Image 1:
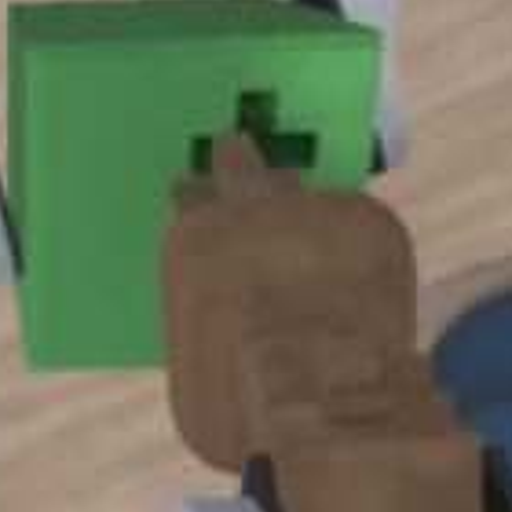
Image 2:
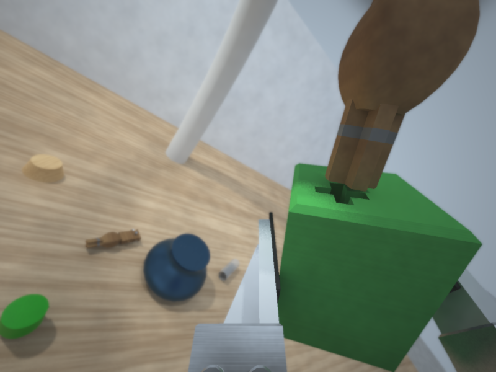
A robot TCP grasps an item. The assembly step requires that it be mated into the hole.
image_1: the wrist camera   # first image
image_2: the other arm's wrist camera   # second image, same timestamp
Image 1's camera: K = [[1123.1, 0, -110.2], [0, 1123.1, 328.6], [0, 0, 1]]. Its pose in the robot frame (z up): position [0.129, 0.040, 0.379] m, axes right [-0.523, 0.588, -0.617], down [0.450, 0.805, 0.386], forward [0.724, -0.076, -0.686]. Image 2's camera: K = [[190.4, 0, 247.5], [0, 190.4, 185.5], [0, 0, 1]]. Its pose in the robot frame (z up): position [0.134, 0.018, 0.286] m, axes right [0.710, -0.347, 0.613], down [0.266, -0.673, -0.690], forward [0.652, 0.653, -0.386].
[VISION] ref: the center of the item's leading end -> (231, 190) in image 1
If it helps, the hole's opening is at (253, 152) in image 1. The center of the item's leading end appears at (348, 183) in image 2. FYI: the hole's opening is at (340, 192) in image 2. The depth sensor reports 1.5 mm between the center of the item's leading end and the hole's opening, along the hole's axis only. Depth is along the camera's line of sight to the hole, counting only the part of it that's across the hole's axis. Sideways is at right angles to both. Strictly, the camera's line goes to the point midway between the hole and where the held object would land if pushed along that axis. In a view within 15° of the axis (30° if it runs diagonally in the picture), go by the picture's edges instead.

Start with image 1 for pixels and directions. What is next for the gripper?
Swing the item's rear end 5° to the right and 7° toward the top of the picture, pivoting on its leading end. Twist it 7° clockwise, as seen from its rear end. Shift the item 2.0 mm to the right and 3.2 mm toward the top of the picture. Then push it straight in.
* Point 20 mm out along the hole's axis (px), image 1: (319, 209)
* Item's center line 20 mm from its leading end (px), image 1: (266, 284)
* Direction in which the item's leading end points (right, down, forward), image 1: [0.13, -0.47, 0.87]
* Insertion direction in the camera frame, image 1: [0.05, -0.36, 0.93]
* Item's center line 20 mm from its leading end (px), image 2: (379, 93)
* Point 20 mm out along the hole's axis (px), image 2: (365, 99)
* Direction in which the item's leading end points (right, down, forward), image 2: [-0.15, 0.94, 0.32]
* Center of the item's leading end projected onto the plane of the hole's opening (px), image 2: (347, 188)
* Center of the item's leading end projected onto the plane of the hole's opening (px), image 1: (228, 186)

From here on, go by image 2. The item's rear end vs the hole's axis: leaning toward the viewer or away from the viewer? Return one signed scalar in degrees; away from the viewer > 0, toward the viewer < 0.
+8

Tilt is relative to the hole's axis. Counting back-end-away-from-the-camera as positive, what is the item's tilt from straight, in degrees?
8 degrees
